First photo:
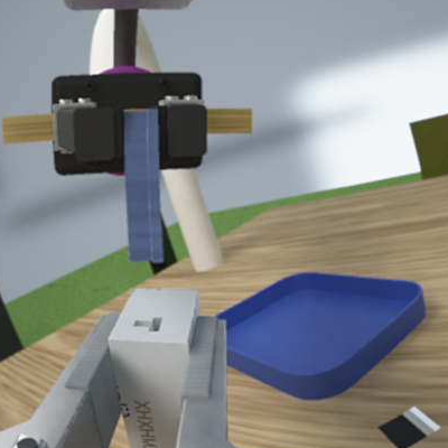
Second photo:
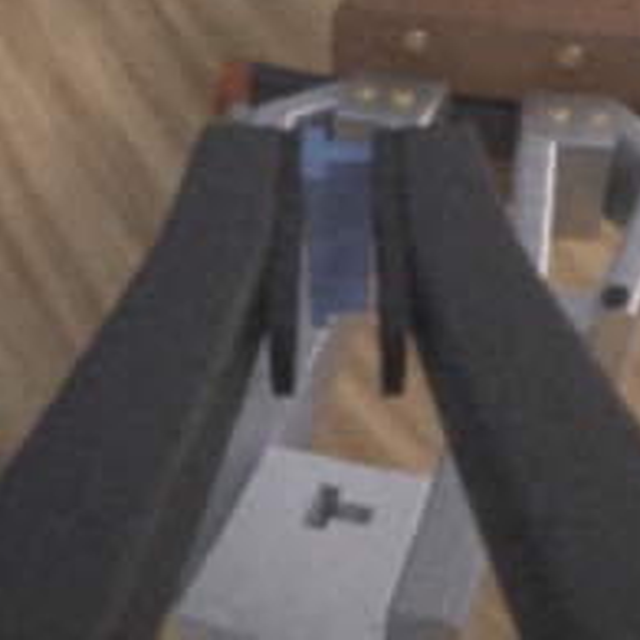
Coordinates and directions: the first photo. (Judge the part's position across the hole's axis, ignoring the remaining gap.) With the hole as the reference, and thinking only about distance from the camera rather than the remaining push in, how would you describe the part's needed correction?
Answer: Further from the camera
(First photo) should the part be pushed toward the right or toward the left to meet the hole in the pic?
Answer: toward the left
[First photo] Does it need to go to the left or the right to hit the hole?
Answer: left
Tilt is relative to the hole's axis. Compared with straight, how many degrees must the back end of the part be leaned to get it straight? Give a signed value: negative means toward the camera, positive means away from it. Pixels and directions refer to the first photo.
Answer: -11°
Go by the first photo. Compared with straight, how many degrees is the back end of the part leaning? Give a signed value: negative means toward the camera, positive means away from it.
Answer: +11°
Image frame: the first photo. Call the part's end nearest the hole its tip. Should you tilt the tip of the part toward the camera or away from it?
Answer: away
